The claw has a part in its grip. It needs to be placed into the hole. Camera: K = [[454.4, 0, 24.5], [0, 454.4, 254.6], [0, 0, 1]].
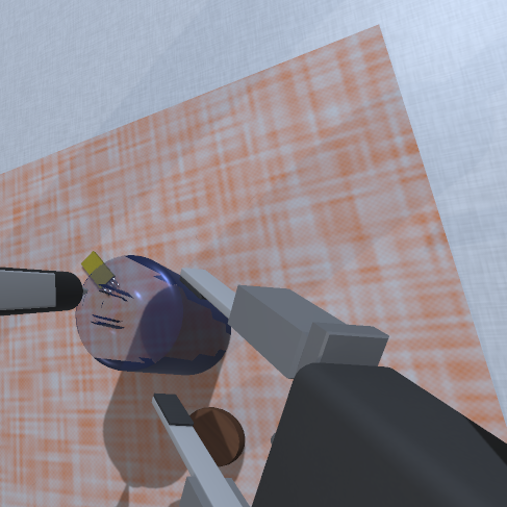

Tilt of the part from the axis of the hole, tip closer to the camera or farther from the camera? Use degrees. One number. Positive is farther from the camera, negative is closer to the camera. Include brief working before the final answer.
Tip at [85, 291]
20 mm back along its center line: [63, 291]
If it were straight, that would be at [60, 282]
The difference has a component of 5.3 px closer to the camera
At about 2.08 px/mm, that's 5.3 / 2.08 = 2.5 mm
Its back end leans asin(2.5 / 20) = 7° that way, so its tip points farther from the camera
Answer: +7
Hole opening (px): [100, 304]
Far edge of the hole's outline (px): [88, 300]
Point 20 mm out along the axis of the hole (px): [77, 297]
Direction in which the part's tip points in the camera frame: [0.55, 0.06, 0.84]
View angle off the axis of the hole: 30°
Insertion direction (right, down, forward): [0.61, 0.22, 0.76]
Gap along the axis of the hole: 14.9 mm
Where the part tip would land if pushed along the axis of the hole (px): [102, 296]
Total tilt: 11°
